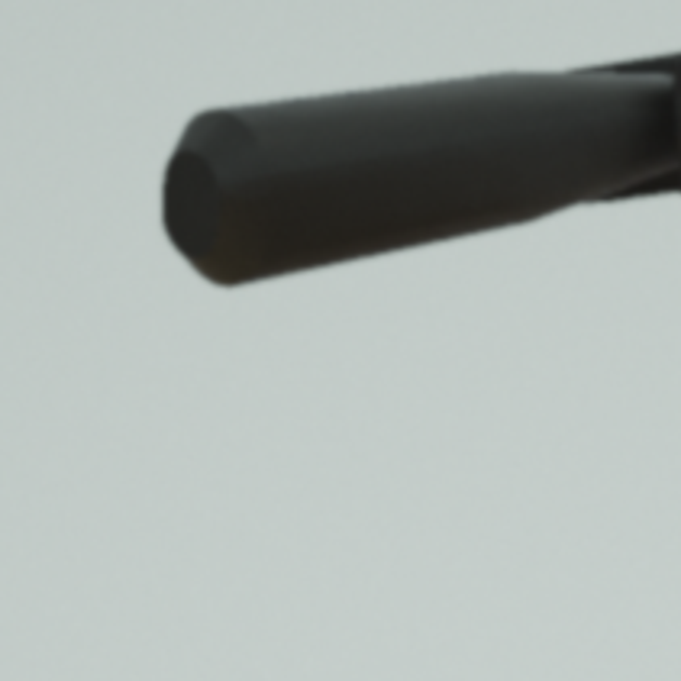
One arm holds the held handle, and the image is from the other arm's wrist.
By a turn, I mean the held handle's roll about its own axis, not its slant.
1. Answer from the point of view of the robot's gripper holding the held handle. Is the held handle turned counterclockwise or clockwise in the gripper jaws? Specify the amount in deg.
counterclockwise, 20 degrees
